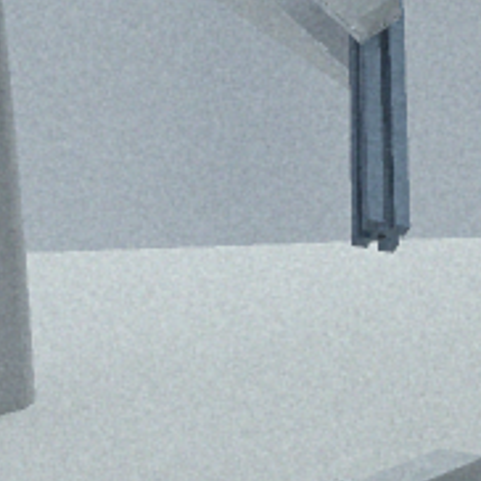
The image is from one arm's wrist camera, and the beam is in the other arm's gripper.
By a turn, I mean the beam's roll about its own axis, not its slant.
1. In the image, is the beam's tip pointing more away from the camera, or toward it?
toward
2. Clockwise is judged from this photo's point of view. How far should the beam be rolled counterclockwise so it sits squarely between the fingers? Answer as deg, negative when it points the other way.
19
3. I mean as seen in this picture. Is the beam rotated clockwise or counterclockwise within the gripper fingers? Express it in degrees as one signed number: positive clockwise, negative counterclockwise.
19
